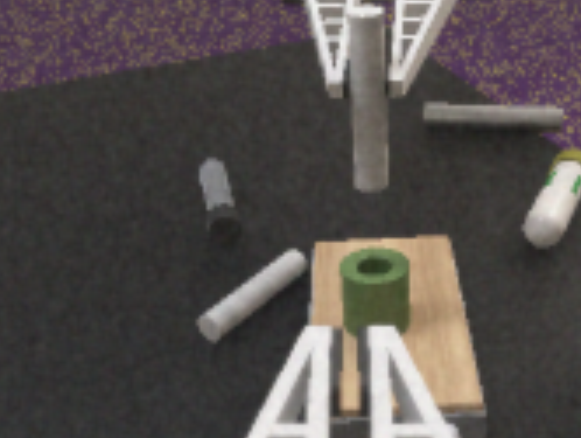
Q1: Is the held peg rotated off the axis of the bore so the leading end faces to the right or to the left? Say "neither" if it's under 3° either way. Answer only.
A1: neither
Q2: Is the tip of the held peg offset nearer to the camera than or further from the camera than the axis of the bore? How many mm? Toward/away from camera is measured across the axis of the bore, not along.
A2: Unclear from this view: somewhere between 7.0 mm nearer and 3.0 mm further. A closer look or another angle would help.
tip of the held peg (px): (372, 184)
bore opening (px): (374, 264)
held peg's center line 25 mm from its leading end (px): (369, 111)
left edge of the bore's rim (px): (356, 265)
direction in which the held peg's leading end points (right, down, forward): [0.05, 0.84, 0.54]
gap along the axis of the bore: 30.5 mm
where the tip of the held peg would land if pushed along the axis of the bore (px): (375, 265)
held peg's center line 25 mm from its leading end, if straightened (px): (369, 111)
